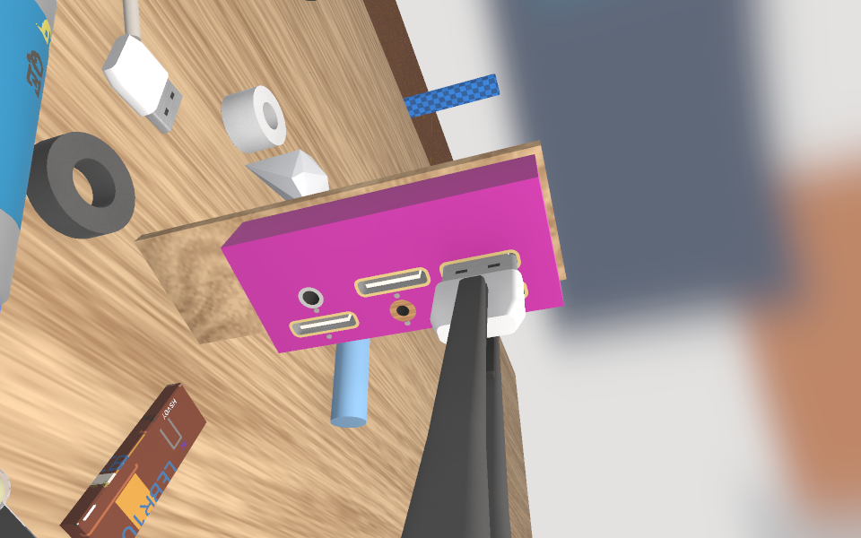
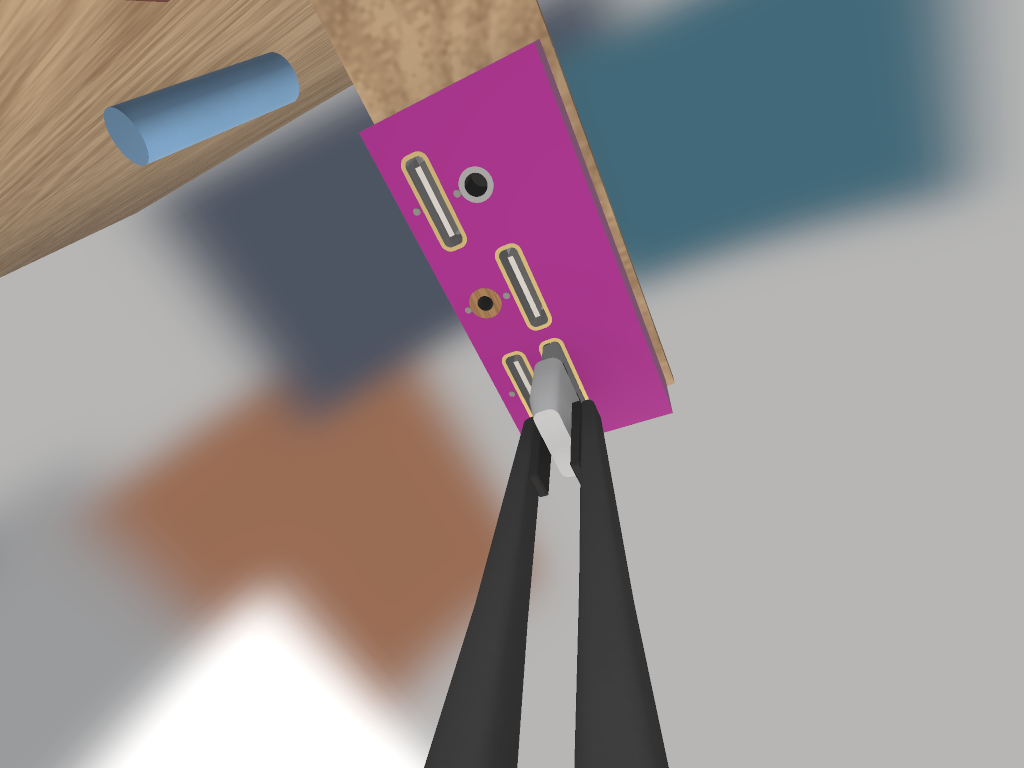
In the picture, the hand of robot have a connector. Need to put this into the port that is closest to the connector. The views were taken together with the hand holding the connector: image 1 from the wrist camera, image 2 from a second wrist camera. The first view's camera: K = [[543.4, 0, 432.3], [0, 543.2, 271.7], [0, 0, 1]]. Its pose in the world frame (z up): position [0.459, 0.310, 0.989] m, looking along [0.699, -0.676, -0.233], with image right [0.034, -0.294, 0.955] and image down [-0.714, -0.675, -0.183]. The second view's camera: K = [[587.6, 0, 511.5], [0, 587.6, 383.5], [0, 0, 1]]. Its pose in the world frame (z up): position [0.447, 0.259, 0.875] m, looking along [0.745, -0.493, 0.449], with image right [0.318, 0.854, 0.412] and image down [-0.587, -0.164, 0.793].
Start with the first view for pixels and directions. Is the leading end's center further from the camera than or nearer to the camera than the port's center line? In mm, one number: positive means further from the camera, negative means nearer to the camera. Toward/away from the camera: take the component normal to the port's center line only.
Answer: 0

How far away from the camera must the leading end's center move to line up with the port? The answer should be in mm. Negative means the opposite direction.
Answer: 0

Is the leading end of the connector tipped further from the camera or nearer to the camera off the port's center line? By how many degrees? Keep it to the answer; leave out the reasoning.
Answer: 0 deg
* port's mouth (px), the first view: (479,265)
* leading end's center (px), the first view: (480,266)
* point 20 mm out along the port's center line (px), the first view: (477,300)
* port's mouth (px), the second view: (564,376)
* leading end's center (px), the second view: (564,376)
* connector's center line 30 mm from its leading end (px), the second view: (560,435)
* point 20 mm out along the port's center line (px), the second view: (562,413)
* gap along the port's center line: 0 mm
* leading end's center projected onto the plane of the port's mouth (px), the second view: (564,376)
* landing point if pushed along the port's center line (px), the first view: (480,266)
